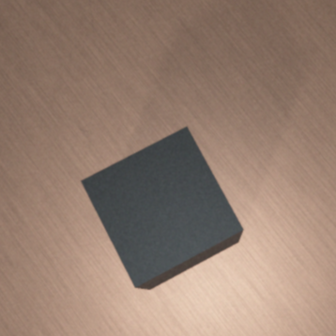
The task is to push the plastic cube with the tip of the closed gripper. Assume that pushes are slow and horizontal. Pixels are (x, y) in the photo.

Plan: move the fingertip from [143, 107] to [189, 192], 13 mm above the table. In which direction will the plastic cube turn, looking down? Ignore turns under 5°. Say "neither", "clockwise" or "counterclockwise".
clockwise

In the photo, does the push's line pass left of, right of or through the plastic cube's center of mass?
Right of it

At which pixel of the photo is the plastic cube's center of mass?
[167, 214]
